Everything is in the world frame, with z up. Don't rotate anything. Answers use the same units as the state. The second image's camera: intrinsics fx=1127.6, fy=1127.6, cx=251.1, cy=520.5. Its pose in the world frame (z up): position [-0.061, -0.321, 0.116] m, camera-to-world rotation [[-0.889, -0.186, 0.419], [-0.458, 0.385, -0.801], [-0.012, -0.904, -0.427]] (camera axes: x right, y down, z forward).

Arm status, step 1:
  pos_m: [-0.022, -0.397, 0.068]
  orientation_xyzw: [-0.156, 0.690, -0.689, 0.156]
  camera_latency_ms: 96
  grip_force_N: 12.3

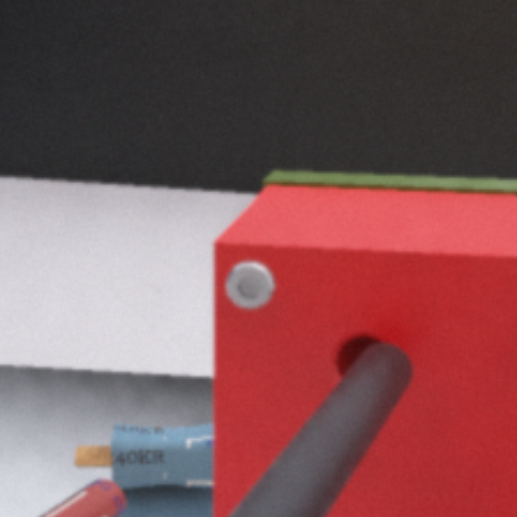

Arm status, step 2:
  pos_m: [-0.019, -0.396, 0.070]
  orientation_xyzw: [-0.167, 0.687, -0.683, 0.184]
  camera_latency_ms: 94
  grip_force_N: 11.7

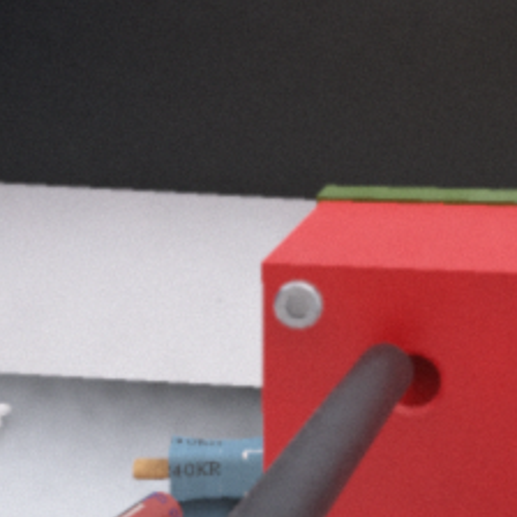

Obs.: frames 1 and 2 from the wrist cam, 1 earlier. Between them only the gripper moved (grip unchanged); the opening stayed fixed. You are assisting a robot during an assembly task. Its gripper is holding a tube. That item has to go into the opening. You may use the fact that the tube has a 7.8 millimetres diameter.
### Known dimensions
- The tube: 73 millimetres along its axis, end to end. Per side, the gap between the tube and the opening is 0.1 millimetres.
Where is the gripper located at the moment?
[-0.019, -0.396, 0.070]
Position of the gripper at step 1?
[-0.022, -0.397, 0.068]
